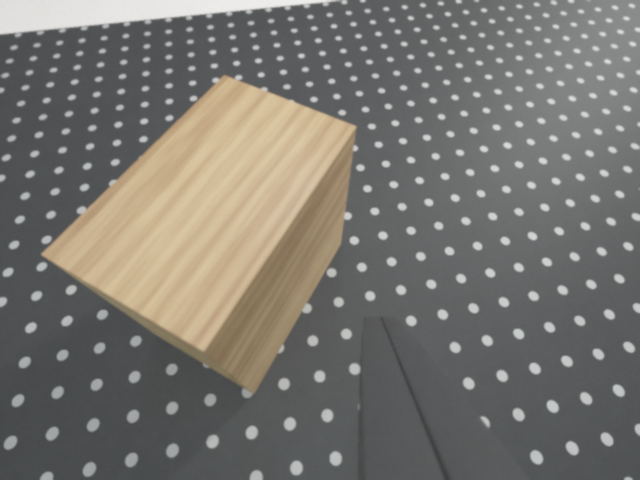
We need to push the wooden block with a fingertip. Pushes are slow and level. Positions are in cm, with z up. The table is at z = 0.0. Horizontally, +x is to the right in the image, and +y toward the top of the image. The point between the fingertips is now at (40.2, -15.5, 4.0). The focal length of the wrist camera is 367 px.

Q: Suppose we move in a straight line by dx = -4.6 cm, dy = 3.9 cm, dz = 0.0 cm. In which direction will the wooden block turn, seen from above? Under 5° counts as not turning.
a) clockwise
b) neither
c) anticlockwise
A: c

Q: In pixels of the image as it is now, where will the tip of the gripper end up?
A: (238, 213)

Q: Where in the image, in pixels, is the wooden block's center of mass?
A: (240, 247)
